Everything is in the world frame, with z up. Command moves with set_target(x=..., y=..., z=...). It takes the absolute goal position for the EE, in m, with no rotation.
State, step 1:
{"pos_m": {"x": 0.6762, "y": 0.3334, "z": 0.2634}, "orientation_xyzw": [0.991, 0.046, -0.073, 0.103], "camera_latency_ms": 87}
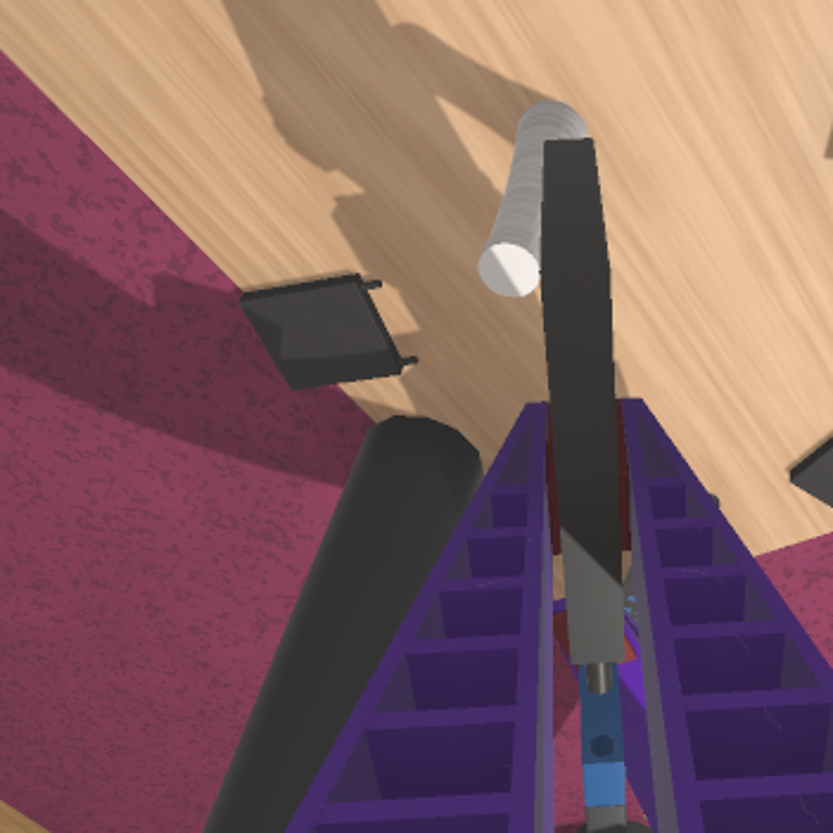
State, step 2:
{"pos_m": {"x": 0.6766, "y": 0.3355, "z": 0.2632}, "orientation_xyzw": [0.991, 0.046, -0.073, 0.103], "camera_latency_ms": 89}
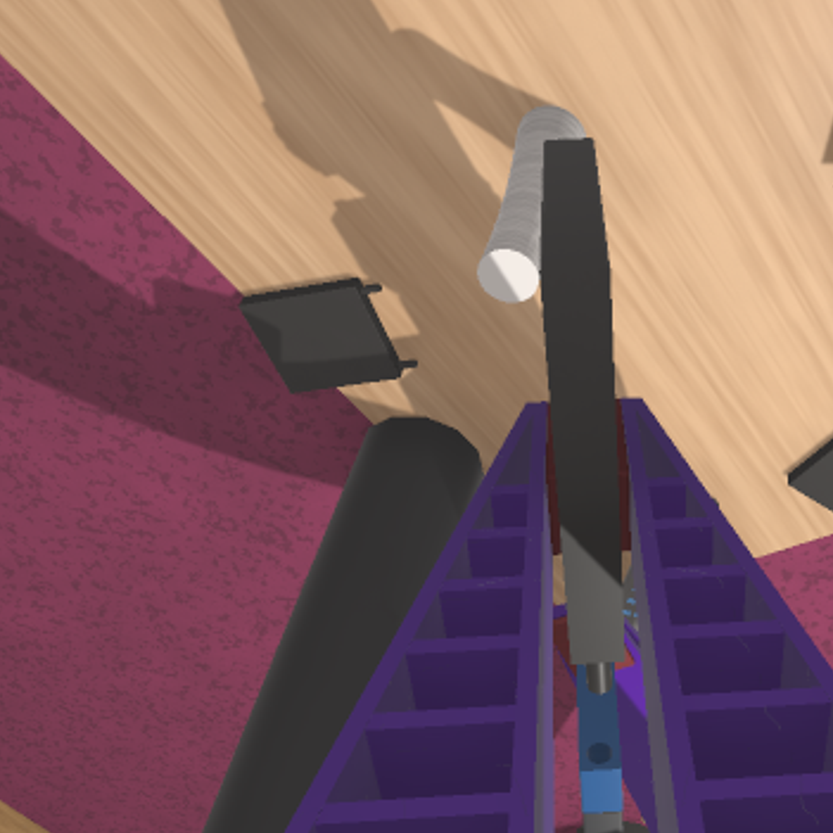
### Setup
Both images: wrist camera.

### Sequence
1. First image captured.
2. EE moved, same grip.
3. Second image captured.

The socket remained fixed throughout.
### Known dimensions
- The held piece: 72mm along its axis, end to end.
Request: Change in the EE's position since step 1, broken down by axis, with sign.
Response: {"x": 0.0004, "y": 0.0021, "z": -0.0002}

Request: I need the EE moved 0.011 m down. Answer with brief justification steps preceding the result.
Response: Now at {"x": 0.6766, "y": 0.3355, "z": 0.2632}
Move by {"x": 0.0000, "y": 0.0000, "z": -0.0110}
x: 0.6766 + 0.0000 = 0.6766
y: 0.3355 + 0.0000 = 0.3355
z: 0.2632 - 0.0110 = 0.2522
Final answer: set_target(x=0.6766, y=0.3355, z=0.2522)
